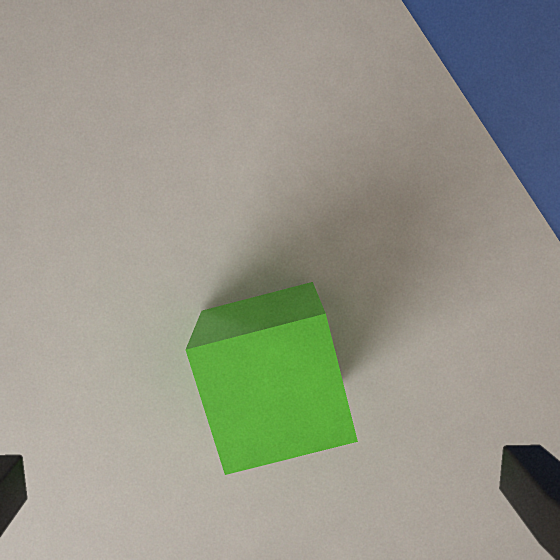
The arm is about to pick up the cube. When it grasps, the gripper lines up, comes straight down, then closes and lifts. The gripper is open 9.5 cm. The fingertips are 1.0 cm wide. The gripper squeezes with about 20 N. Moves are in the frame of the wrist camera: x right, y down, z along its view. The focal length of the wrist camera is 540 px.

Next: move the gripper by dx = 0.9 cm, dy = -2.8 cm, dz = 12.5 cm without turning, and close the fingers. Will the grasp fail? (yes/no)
yes
